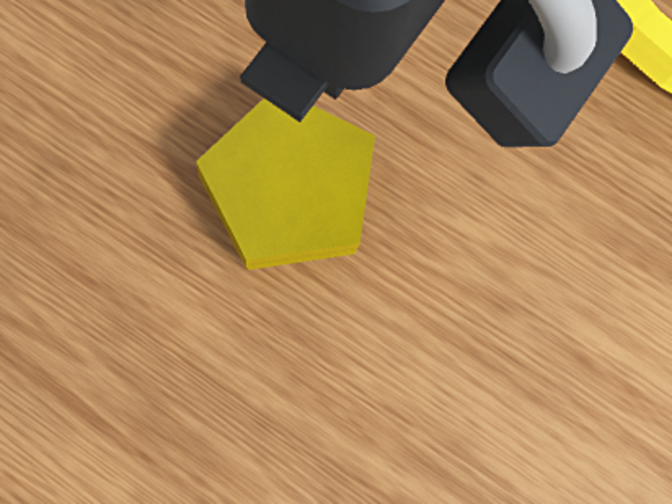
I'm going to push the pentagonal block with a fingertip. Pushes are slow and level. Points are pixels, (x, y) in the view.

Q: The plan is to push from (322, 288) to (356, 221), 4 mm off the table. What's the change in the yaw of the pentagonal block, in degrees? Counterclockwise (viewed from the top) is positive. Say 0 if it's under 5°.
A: 27
